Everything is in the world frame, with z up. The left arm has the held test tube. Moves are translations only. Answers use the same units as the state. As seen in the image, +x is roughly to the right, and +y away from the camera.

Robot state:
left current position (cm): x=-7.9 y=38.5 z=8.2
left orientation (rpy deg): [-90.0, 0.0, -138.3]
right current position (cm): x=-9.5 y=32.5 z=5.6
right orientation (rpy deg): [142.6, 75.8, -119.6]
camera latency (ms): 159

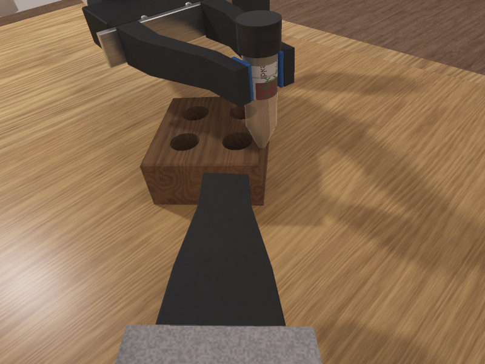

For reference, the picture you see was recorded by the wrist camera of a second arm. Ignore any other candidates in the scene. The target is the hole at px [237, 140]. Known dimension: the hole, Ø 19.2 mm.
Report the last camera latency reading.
159 ms
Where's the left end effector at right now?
x=-7.9 y=38.5 z=8.2
